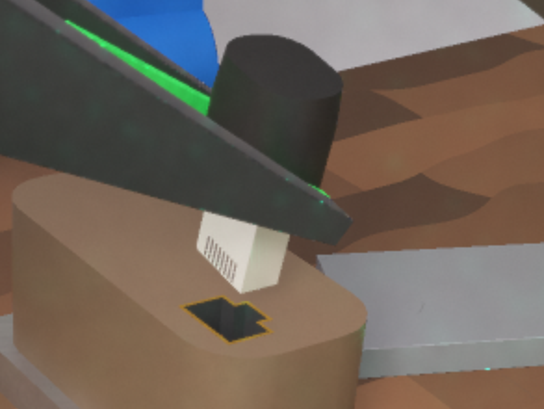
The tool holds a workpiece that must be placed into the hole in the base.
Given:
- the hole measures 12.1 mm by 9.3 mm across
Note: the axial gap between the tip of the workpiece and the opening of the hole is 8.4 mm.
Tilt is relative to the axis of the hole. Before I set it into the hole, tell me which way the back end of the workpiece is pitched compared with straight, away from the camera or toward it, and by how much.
Toward the camera by 9°

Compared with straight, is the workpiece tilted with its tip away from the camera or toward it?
It's tilted with its tip away from the camera.

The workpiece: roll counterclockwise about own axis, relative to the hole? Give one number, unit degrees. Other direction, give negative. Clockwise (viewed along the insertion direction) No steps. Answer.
+1

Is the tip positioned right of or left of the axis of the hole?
Right

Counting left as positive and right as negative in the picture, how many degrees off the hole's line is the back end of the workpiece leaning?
-7°
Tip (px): (236, 267)
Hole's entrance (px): (225, 319)
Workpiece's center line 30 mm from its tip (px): (279, 86)
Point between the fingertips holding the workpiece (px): (277, 168)
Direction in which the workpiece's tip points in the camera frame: [-0.23, 0.73, 0.64]
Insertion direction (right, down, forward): [-0.11, 0.84, 0.53]
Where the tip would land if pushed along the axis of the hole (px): (231, 317)
